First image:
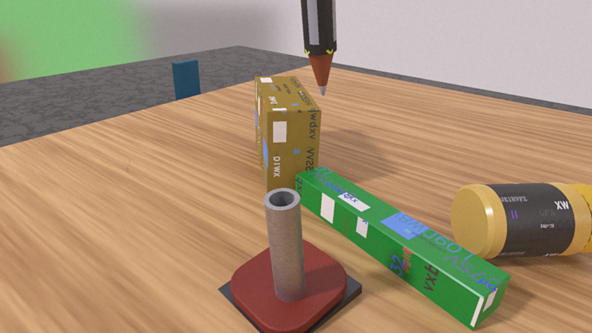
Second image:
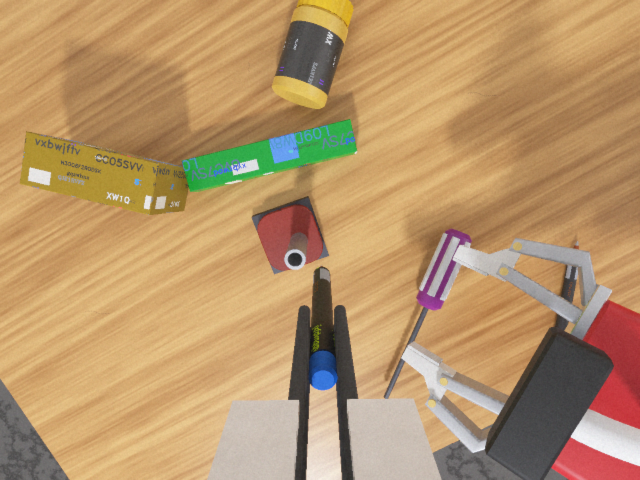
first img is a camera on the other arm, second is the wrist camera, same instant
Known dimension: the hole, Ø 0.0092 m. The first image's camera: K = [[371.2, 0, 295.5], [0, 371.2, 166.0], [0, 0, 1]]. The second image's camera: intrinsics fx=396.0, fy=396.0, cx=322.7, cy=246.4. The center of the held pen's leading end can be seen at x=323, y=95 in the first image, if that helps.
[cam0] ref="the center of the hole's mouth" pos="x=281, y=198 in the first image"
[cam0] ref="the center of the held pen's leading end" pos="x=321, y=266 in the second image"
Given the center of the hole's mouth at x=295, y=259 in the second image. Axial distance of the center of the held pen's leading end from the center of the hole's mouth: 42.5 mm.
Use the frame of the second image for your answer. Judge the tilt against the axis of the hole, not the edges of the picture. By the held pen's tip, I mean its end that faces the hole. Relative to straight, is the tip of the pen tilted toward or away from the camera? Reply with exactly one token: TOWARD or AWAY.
TOWARD

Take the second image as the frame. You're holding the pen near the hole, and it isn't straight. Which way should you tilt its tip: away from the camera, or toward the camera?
away

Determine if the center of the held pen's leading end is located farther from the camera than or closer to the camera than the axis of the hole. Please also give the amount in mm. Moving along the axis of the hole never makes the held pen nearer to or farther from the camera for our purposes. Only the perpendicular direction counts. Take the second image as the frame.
closer, 11 mm

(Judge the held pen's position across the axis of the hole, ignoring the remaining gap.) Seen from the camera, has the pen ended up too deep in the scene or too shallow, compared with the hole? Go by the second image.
Too shallow
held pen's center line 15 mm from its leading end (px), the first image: x=320, y=38
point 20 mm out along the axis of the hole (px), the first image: x=277, y=149
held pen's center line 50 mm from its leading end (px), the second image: x=322, y=309
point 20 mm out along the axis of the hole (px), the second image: x=292, y=269
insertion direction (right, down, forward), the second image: [-0.01, -0.25, 0.97]
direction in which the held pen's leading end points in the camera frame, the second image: [-0.01, -0.29, 0.96]
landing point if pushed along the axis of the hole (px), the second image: x=321, y=245
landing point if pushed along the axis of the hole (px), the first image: x=325, y=217
